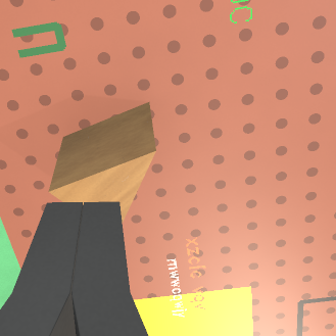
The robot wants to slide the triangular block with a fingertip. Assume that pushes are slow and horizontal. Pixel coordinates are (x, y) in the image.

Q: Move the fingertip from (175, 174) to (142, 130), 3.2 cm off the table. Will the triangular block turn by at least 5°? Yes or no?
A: Yes
